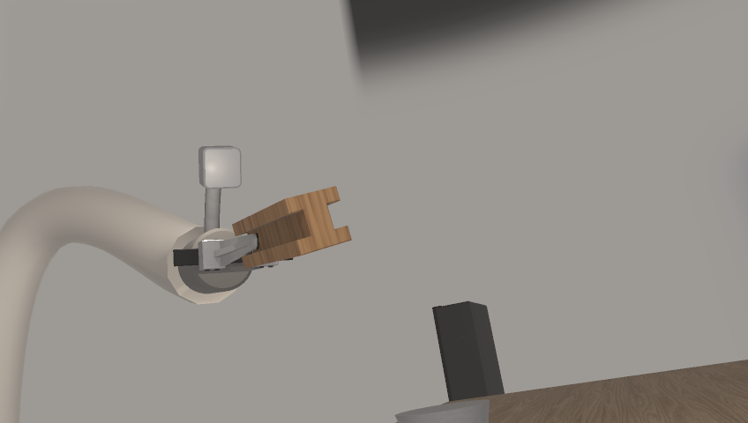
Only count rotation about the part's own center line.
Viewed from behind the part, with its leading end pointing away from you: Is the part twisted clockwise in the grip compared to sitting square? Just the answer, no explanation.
Yes

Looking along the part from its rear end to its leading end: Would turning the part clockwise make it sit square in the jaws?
No

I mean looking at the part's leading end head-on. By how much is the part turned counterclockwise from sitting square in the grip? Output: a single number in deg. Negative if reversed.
+13
